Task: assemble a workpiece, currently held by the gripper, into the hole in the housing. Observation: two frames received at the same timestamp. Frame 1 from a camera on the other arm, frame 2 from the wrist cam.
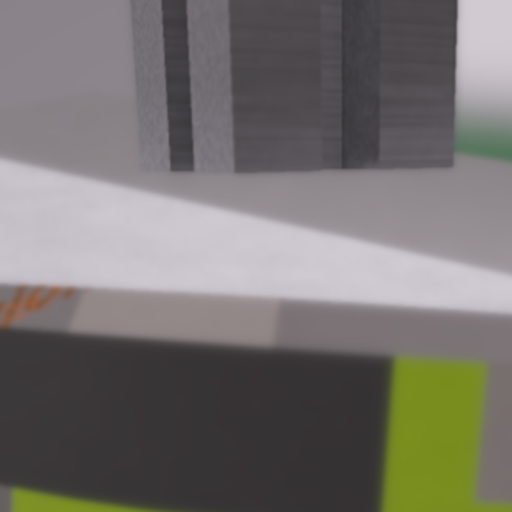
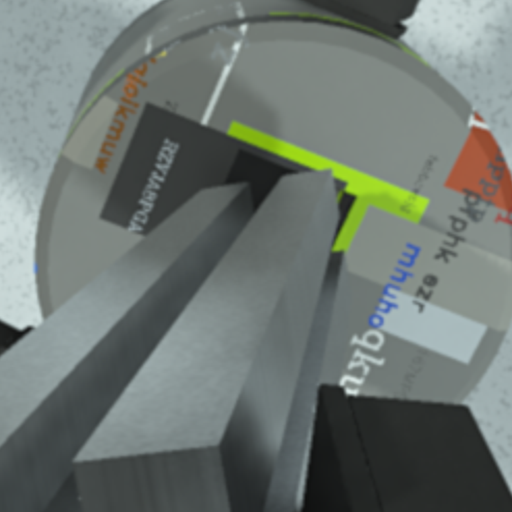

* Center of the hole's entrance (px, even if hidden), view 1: (293, 312)
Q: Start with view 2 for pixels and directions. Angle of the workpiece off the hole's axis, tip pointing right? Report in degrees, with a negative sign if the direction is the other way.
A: 6.1
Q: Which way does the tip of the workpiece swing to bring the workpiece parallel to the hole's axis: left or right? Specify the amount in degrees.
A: Left, 6.1°
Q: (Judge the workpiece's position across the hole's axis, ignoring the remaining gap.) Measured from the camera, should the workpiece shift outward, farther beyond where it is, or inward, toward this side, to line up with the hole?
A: Outward
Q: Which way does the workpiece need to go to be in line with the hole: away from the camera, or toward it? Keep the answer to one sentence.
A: It needs to go away from the camera.
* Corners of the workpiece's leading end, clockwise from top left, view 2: (201, 189), (331, 167), (351, 296), (223, 314)
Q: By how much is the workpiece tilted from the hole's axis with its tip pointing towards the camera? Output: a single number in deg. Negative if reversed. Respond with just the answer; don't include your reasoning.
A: -9.7
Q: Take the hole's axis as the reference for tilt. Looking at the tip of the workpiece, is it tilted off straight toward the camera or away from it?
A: Away
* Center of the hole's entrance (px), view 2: (272, 229)
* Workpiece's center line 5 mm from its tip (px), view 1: (288, 88)
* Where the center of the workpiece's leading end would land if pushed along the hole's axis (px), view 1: (280, 311)
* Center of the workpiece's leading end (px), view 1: (289, 170)
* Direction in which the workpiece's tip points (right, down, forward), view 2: [0.22, -0.20, 0.95]
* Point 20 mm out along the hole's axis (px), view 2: (284, 280)
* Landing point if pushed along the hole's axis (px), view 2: (271, 221)
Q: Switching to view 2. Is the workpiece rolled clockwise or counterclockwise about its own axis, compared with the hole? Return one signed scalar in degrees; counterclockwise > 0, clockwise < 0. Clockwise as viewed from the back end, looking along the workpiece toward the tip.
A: 33.1
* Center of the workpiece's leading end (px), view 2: (276, 242)
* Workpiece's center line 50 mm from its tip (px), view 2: (228, 333)
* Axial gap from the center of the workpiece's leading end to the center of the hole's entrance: 9.1 mm
